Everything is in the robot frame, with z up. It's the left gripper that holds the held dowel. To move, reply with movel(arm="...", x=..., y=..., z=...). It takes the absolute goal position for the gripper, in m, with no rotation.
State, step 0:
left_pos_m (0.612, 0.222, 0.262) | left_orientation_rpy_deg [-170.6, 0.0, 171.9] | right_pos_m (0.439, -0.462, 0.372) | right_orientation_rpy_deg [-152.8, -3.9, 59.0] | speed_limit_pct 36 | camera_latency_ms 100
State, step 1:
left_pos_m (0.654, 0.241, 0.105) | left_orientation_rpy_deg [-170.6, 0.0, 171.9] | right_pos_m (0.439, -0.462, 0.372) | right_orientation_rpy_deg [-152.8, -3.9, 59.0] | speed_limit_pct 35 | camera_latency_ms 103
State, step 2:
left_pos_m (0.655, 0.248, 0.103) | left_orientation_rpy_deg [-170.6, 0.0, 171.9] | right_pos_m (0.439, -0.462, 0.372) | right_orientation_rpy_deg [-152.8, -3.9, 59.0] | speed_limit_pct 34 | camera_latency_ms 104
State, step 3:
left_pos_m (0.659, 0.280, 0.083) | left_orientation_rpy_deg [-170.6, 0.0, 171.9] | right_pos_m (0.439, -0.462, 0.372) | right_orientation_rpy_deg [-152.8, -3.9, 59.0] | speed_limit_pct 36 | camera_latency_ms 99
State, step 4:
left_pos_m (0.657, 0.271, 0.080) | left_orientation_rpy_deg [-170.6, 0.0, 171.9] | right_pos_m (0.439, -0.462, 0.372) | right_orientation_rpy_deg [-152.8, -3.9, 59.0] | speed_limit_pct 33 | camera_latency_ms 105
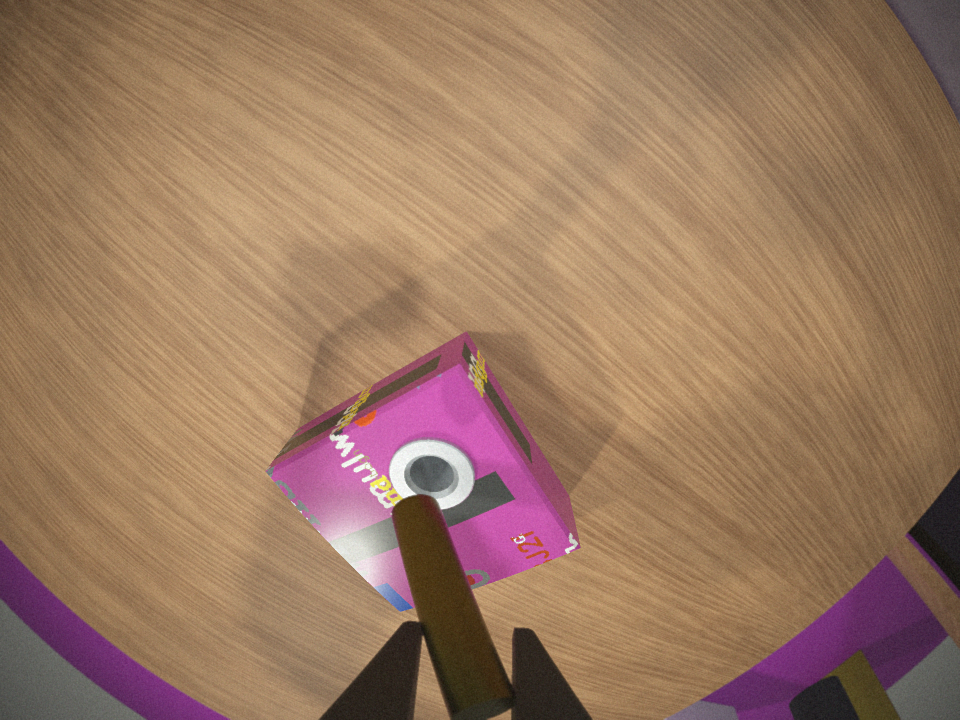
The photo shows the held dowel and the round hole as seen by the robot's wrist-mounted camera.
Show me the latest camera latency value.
105 ms
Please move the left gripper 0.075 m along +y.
movel(arm="left", x=0.657, y=0.346, z=0.080)
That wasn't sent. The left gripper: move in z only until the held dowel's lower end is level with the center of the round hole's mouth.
movel(arm="left", x=0.657, y=0.271, z=0.064)
